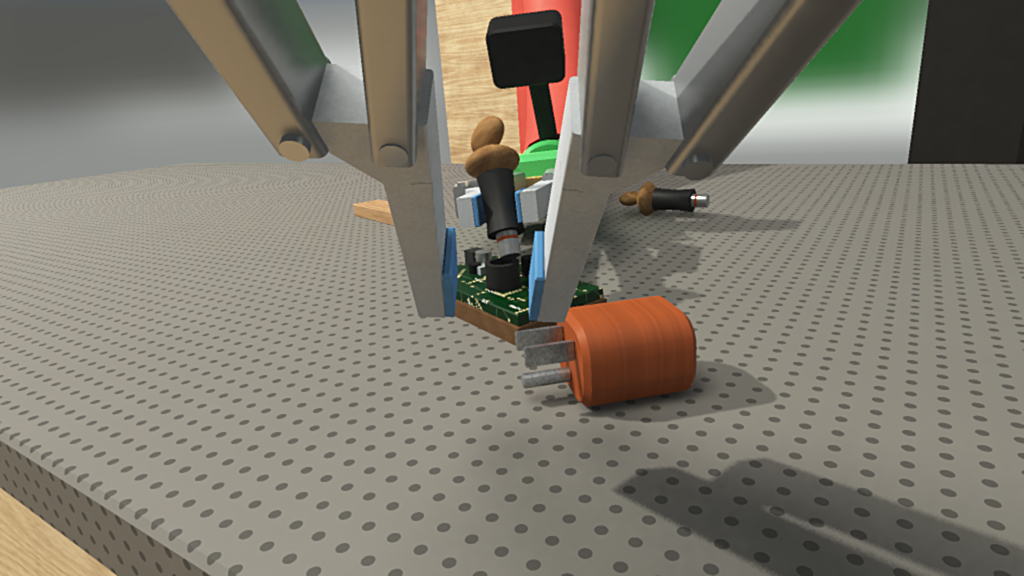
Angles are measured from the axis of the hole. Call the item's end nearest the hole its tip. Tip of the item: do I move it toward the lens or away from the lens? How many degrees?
Away from the lens, 29.7°
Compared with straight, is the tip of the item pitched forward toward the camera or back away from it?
The tip is pitched forward toward the camera.
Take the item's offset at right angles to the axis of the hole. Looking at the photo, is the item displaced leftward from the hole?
No
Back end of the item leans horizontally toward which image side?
Left
